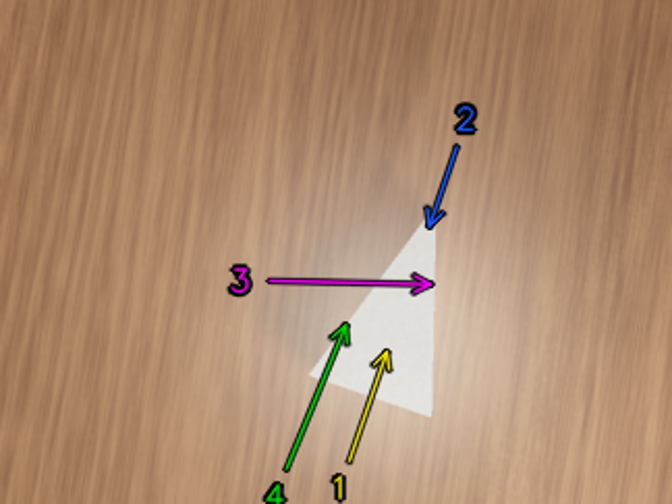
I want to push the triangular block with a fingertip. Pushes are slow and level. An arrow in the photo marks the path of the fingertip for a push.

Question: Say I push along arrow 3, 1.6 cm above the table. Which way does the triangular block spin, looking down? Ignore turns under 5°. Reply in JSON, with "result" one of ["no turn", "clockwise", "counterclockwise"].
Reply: {"result": "clockwise"}
